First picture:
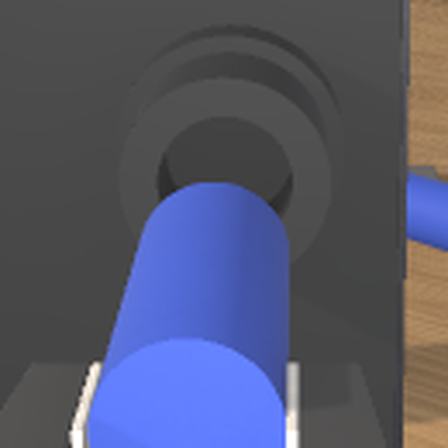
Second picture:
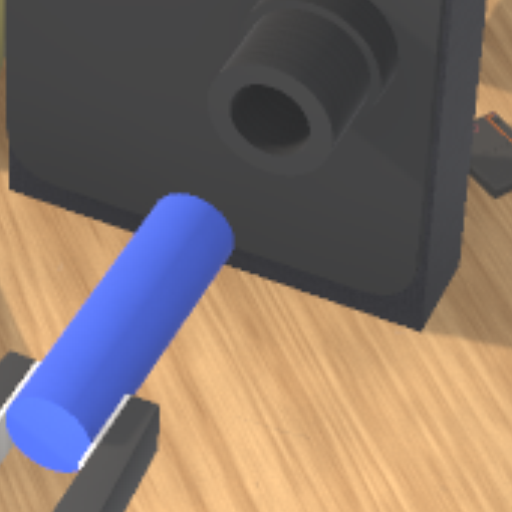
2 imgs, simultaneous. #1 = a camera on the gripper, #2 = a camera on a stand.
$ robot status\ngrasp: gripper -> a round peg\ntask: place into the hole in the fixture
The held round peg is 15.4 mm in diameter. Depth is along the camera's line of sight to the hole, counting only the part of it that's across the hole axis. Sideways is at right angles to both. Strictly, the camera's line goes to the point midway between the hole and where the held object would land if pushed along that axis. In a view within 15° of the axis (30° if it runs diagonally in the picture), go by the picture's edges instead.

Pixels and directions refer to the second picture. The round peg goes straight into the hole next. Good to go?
Yes. It's lined up and straight, so guide it straight in.
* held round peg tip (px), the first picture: x=214, y=255
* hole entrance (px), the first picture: x=224, y=183
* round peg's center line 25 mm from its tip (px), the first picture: x=203, y=329
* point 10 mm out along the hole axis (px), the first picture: x=221, y=204
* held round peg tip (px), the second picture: x=193, y=229
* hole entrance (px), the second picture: x=269, y=120
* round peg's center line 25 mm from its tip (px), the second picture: x=126, y=324
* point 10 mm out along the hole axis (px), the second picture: x=245, y=154
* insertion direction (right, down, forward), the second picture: [0.37, -0.49, 0.79]
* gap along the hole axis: 3.12 cm
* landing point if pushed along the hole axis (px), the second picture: x=269, y=120
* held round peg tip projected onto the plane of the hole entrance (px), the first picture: x=225, y=183
